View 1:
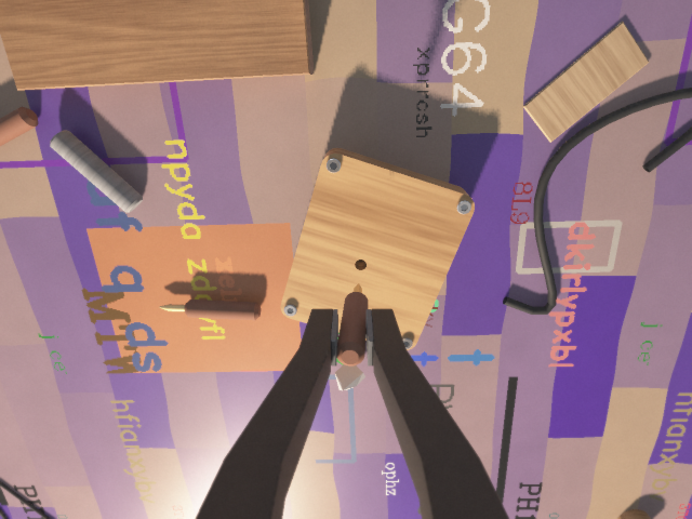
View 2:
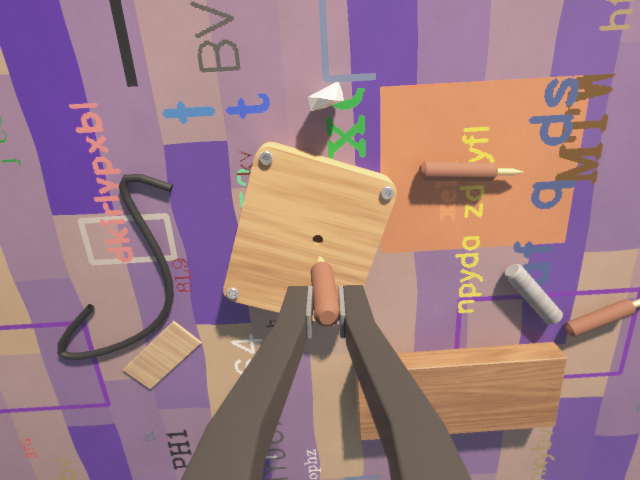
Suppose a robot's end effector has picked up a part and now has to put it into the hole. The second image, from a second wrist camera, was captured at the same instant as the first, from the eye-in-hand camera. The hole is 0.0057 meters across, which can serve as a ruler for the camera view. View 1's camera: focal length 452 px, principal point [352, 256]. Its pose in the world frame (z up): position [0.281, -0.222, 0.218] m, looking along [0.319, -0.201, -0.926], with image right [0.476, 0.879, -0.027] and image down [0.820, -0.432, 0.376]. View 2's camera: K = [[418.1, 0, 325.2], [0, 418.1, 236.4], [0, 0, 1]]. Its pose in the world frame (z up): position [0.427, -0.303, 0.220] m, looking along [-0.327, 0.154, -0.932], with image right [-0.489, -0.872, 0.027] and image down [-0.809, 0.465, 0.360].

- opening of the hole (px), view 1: [360, 264]
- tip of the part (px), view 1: [358, 284]
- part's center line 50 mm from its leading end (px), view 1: [350, 349]
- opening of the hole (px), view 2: [317, 239]
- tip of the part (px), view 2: [319, 256]
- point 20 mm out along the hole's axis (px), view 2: [318, 255]
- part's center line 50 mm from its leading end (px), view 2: [326, 310]
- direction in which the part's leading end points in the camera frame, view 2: [-0.06, -0.35, 0.94]
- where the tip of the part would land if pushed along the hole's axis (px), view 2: [319, 240]
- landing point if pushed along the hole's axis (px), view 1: [359, 264]
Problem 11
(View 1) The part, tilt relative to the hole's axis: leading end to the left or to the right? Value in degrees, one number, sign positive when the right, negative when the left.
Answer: 2
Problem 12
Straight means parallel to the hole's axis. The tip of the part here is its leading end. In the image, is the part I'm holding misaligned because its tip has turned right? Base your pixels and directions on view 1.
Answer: Yes
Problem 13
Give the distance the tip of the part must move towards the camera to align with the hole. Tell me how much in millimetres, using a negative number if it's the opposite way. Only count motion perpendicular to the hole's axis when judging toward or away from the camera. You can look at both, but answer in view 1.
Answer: 0.0
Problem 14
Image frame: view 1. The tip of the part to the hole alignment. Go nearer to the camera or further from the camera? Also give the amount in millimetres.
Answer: 0.0 mm
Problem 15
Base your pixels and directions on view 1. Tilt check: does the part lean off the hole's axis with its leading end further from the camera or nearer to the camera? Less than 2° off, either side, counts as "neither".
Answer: neither
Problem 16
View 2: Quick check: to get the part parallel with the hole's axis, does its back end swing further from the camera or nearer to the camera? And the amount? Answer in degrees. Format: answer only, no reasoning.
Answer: further, 1°
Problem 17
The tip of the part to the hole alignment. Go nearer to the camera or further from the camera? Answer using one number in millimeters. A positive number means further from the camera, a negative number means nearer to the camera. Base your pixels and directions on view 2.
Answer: 0.0
